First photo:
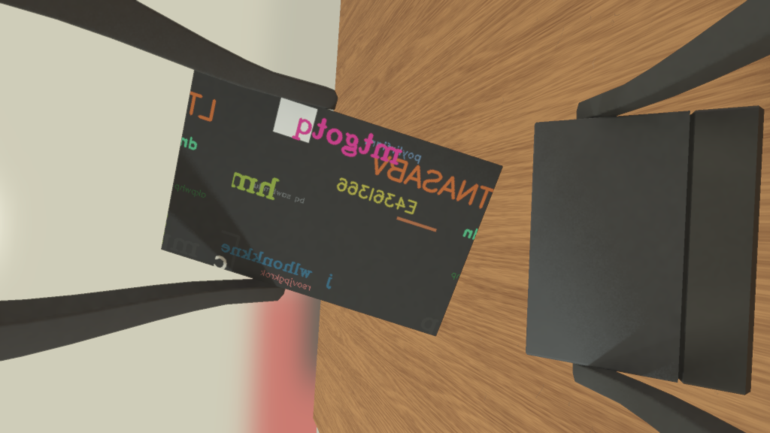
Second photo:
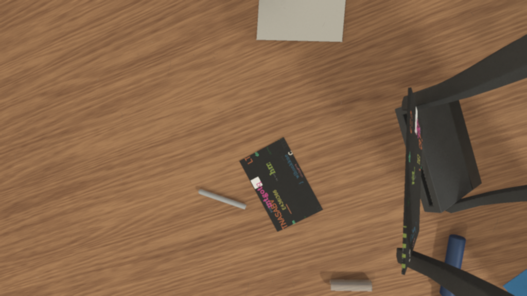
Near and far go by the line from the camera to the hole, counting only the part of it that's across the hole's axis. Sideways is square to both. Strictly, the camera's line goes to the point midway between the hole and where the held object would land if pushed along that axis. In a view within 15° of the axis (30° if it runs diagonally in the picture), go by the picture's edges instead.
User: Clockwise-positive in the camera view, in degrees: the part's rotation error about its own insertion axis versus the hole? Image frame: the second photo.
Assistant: 10.9°
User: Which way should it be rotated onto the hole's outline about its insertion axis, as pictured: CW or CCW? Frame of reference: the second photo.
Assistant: CCW
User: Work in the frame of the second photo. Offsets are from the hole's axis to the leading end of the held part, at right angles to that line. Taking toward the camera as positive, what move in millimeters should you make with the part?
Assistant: -6.7 mm
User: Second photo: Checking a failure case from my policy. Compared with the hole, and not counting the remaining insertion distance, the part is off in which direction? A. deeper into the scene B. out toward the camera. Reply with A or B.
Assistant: B
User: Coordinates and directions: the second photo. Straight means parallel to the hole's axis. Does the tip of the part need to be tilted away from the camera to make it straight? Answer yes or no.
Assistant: no
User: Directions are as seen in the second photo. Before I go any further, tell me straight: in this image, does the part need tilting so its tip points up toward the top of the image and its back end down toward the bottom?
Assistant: Yes
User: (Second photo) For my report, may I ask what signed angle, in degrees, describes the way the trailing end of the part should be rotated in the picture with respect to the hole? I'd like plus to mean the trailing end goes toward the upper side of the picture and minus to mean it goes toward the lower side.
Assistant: -2.4°
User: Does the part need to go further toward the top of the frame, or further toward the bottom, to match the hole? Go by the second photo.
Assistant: Further toward the top
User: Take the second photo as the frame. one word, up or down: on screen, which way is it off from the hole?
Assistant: down
